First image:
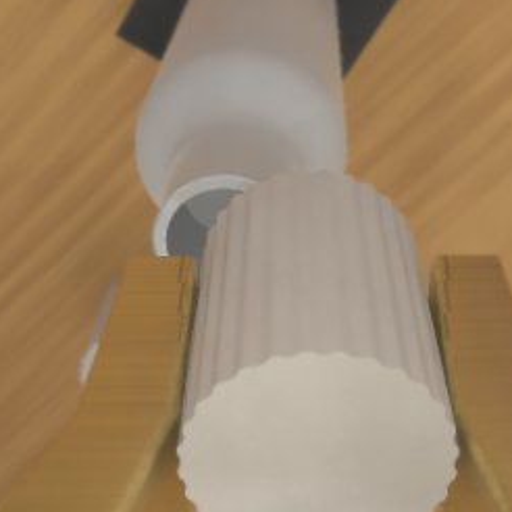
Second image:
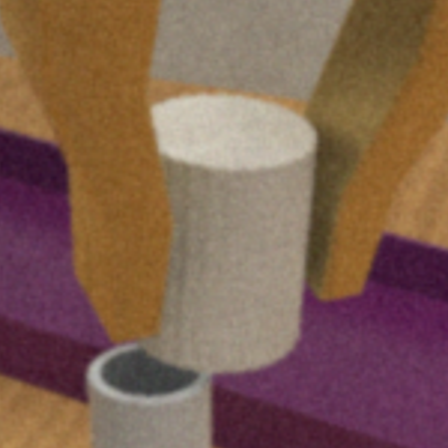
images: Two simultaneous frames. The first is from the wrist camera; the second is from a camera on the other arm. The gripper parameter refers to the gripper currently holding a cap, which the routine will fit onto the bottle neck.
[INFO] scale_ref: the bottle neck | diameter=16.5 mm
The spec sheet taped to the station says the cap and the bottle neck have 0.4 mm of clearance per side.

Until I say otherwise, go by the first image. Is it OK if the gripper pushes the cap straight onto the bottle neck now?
No. Tilt the cap's back end 3° towards the camera, pivoting on its leading end. Move the cap 9.3 mm left and 0.9 mm away from the camera. Then slide it straight on.
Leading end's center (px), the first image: (309, 263)
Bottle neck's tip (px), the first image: (226, 242)
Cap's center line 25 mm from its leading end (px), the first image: (316, 425)
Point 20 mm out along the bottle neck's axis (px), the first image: (209, 345)
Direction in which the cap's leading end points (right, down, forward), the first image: [-0.02, -0.48, 0.88]
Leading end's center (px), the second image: (213, 327)
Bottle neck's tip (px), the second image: (150, 371)
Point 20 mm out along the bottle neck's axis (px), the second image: (148, 236)
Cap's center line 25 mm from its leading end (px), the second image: (225, 161)
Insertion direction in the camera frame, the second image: [-0.05, 0.88, 0.47]
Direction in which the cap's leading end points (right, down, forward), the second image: [-0.10, 0.86, 0.51]
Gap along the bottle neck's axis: 4.6 mm
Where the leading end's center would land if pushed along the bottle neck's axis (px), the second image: (213, 357)
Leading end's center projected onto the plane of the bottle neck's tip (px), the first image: (309, 242)

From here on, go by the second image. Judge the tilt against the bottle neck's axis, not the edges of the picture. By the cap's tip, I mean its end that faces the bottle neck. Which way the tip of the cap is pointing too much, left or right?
It points too much to the left.

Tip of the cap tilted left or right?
Left

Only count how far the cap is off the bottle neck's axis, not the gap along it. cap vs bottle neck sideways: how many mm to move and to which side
8.6 mm, left

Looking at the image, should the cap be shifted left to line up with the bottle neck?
Yes
